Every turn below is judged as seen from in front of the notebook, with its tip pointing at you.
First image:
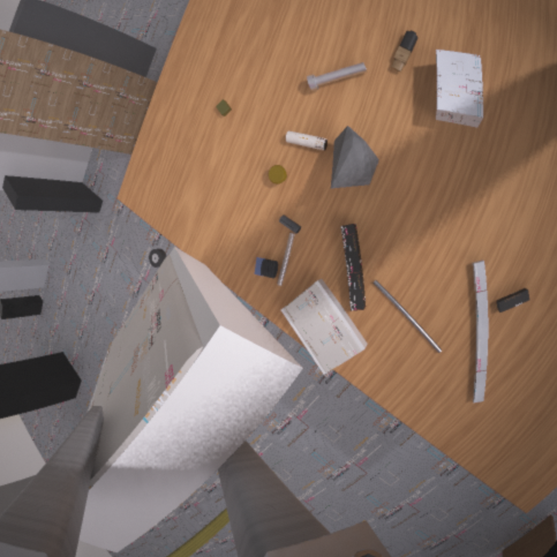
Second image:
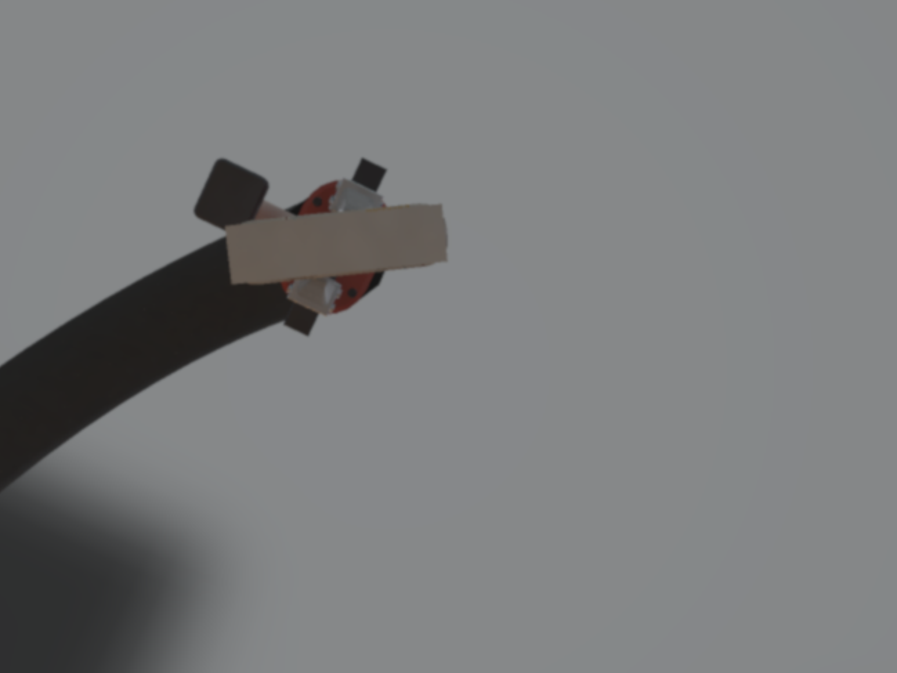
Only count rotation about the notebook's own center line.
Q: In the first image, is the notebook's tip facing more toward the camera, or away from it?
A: Away

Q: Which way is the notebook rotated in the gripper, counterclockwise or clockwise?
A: Counterclockwise

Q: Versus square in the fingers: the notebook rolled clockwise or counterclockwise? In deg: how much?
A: Counterclockwise, 31 degrees
